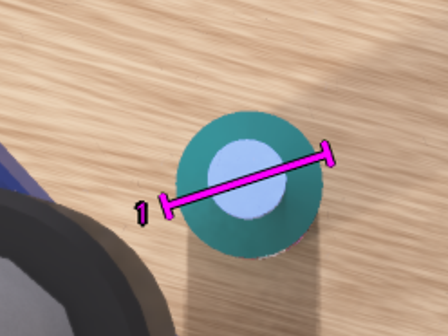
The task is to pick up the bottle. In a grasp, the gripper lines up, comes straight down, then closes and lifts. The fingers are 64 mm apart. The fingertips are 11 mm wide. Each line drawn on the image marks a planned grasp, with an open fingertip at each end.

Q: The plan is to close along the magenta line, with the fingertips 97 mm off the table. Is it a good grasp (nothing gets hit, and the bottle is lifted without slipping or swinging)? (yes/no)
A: yes
